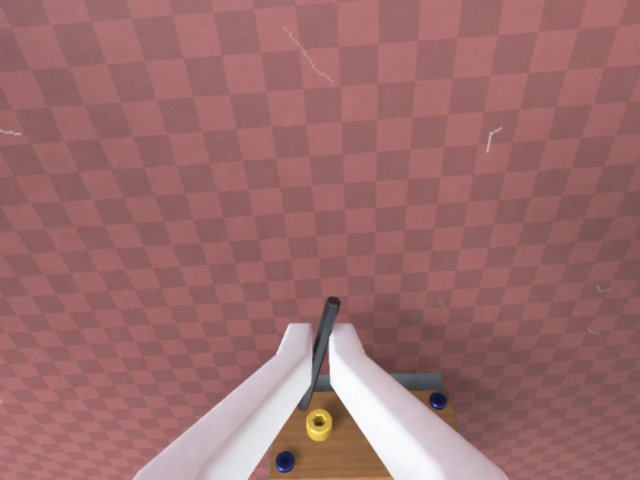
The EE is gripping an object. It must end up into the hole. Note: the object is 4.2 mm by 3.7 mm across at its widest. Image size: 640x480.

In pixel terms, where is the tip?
(302, 406)
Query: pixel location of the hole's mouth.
(319, 420)
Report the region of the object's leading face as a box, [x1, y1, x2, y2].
[297, 401, 308, 411]
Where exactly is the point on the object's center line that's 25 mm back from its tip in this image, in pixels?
(315, 362)
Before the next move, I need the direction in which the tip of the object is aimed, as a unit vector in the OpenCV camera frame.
[-0.19, 0.79, 0.58]
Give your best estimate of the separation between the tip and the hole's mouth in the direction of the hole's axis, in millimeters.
13.4
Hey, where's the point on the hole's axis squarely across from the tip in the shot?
(319, 400)
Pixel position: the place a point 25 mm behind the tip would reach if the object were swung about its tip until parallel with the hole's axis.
(300, 363)
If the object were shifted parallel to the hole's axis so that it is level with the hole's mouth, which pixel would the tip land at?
(303, 426)
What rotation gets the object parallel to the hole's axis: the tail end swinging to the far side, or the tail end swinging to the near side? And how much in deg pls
0.7 degrees to the near side
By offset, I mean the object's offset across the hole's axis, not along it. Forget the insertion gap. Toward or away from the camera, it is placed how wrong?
Too much toward the camera
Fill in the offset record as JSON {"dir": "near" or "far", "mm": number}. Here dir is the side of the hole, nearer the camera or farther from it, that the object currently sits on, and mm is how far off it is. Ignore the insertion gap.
{"dir": "near", "mm": 2.2}
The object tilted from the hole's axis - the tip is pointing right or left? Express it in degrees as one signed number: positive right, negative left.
-10.8
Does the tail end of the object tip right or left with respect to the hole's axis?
Right
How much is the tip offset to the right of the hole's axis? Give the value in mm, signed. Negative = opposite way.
-5.9
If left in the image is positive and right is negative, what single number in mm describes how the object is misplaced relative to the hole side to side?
+5.9 mm
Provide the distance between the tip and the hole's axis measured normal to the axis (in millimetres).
6.3
